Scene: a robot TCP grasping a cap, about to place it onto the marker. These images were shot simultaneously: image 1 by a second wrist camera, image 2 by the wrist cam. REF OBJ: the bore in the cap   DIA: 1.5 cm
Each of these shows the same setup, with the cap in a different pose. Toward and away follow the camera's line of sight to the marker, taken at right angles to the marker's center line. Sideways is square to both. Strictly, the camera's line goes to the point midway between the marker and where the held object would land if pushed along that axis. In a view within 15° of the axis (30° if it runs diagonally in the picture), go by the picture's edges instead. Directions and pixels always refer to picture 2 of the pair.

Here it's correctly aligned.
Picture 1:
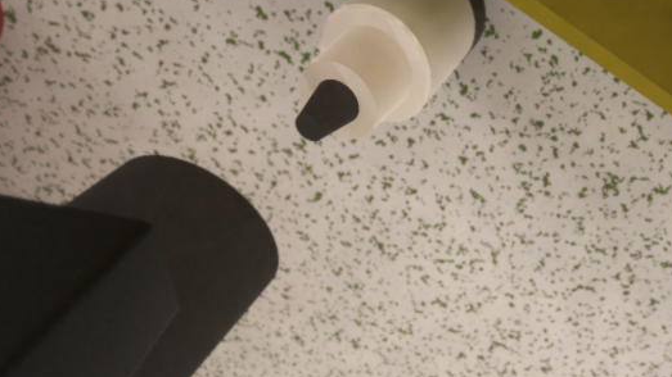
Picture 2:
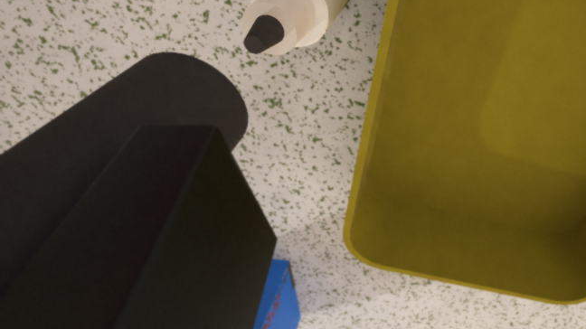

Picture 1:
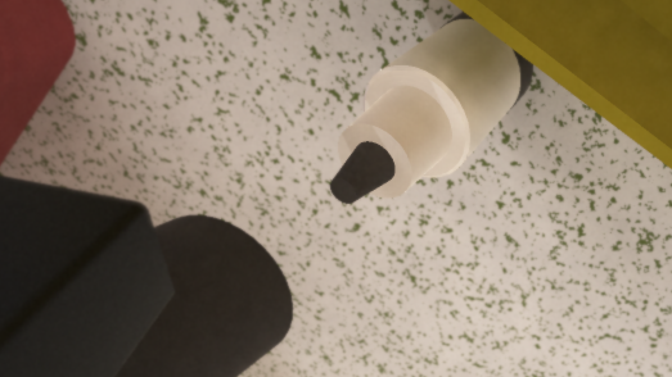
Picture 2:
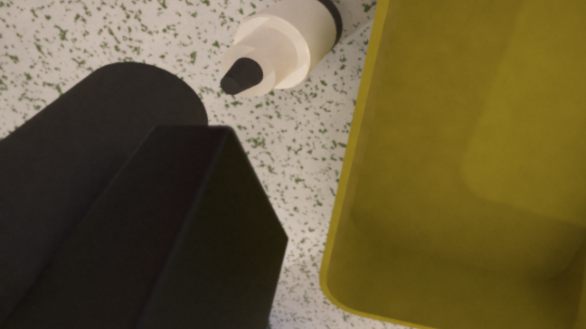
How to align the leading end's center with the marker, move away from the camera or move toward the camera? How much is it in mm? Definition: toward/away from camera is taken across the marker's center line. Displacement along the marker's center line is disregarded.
toward, 0.6 mm
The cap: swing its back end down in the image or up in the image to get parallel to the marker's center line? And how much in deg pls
up, 8 degrees
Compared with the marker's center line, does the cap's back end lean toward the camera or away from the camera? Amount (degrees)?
toward, 12 degrees

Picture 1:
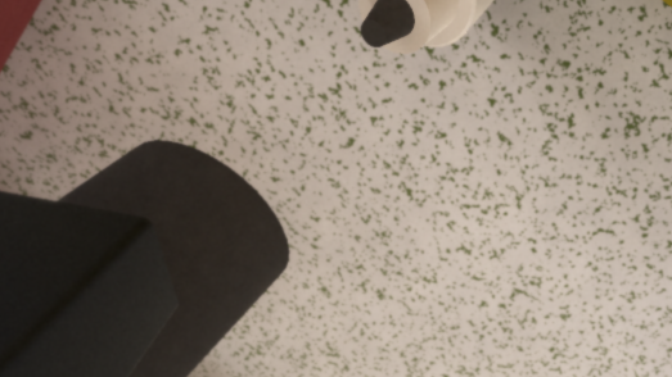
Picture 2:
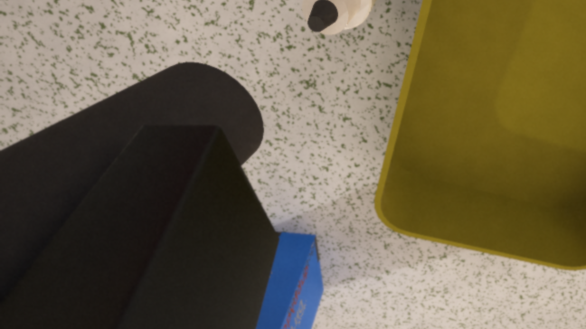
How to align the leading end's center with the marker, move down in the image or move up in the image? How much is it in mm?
down, 0.3 mm
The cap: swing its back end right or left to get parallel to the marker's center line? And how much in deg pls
right, 5 degrees
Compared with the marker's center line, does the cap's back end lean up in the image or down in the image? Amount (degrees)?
up, 6 degrees

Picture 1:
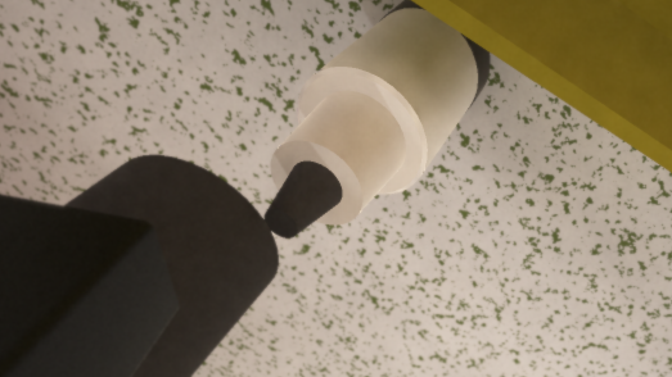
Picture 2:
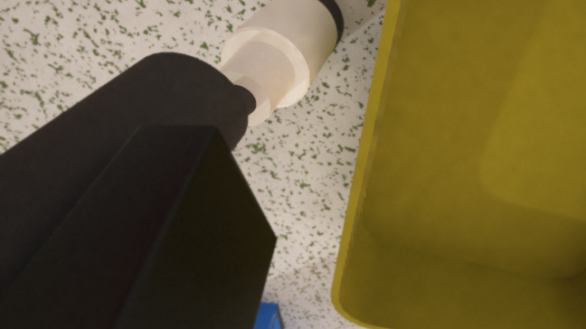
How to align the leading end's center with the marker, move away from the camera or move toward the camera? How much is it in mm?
away, 4.5 mm
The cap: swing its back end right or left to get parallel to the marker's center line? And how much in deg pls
0 degrees
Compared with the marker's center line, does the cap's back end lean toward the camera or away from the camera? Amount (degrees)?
0 degrees

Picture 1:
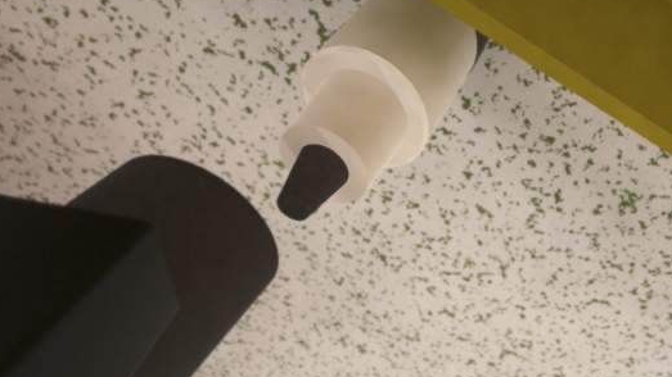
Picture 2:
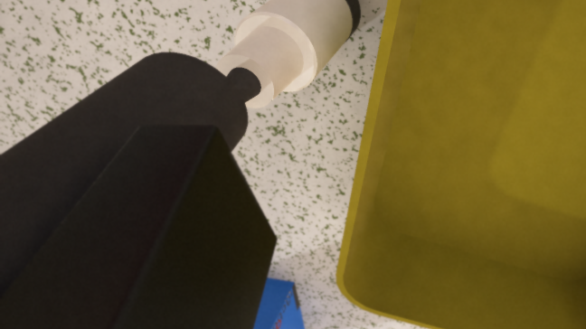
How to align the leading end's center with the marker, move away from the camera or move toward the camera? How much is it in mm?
away, 5.4 mm
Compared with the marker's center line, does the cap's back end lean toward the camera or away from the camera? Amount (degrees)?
toward, 5 degrees
